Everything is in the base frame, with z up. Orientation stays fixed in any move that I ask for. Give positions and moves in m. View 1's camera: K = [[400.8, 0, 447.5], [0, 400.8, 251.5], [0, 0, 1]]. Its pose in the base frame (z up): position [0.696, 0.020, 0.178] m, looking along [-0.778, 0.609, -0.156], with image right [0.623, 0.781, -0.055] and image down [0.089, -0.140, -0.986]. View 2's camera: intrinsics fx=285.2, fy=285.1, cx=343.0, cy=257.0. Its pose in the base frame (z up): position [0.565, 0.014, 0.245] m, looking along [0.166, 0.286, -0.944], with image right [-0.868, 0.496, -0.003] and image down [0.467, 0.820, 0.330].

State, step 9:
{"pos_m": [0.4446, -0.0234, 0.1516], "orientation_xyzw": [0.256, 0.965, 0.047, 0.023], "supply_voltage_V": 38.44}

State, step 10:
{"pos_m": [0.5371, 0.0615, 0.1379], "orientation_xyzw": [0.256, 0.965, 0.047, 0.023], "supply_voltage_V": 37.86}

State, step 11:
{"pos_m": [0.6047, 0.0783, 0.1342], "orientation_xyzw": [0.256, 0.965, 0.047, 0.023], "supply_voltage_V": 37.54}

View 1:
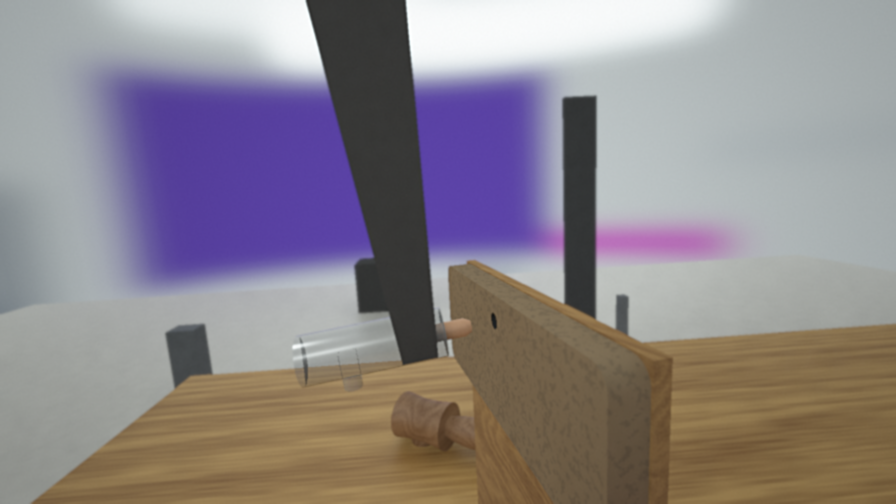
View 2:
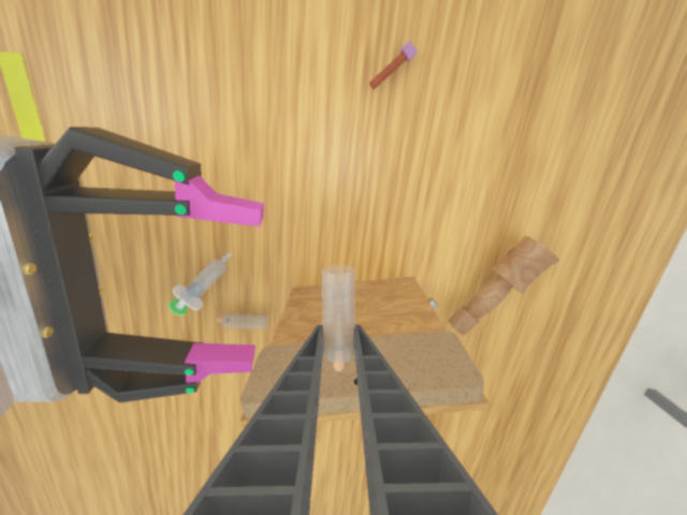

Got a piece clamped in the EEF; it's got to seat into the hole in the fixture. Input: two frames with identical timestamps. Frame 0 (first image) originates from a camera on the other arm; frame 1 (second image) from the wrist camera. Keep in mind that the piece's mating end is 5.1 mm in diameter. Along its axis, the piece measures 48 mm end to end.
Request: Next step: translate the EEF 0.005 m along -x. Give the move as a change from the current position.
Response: [-0.0050, 0.0000, 0.0000]
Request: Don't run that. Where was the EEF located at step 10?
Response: [0.5371, 0.0615, 0.1379]
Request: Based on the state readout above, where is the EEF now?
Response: [0.6047, 0.0783, 0.1342]
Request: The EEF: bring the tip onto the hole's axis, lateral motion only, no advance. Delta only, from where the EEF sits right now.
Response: [-0.0078, 0.0035, -0.0026]
